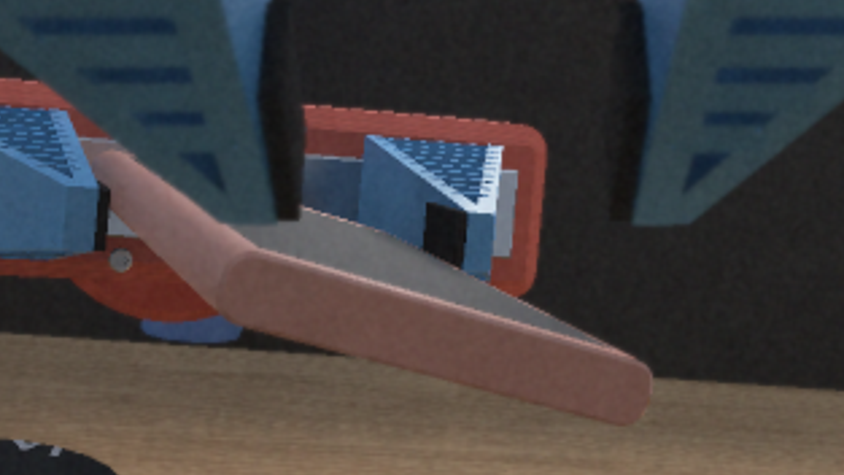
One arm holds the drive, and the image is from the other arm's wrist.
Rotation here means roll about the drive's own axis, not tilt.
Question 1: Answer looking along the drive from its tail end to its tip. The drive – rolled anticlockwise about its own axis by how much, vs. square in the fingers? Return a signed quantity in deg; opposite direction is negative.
13
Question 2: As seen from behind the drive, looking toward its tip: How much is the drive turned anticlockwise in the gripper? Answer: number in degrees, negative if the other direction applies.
13
